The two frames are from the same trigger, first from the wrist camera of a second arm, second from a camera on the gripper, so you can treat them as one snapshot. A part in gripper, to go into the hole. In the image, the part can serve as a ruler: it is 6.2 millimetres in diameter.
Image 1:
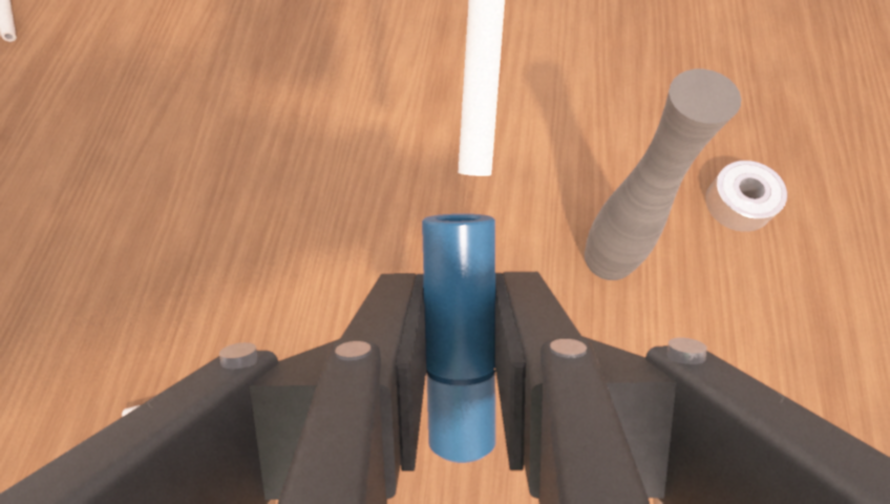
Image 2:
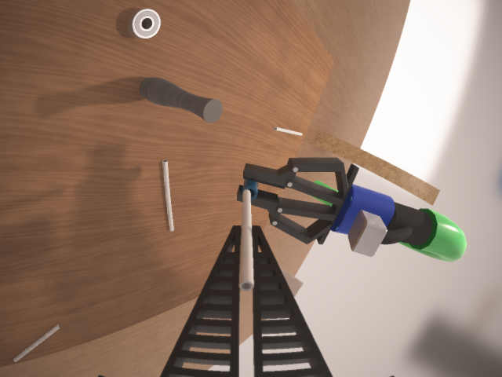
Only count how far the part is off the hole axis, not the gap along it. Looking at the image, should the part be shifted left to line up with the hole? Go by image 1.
Yes
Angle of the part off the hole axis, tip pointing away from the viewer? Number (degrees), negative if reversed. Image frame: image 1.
2
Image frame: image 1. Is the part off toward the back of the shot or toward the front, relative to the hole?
Toward the back
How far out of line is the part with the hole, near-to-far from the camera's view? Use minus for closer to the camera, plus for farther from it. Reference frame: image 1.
+3.2 mm
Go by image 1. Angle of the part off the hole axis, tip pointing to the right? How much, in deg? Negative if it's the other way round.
-5
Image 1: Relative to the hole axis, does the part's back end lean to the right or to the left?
right
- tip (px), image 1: [474, 173]
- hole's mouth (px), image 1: [458, 218]
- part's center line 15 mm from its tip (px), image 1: [480, 90]
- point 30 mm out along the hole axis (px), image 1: [455, 46]
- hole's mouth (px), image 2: [249, 193]
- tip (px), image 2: [246, 192]
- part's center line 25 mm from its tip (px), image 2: [246, 204]
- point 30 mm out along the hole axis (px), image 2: [247, 209]
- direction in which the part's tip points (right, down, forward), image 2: [-0.01, -0.33, 0.94]
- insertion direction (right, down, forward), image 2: [0.04, -0.39, 0.92]
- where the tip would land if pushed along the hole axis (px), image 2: [247, 189]
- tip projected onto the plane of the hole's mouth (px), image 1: [475, 215]
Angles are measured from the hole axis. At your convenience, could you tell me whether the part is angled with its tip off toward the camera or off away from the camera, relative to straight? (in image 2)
Away
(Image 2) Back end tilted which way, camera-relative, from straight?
Toward the camera.
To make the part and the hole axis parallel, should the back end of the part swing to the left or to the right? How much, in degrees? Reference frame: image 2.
3 deg left
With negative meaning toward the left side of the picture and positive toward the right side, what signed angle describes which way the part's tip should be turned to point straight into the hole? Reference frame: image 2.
+3°
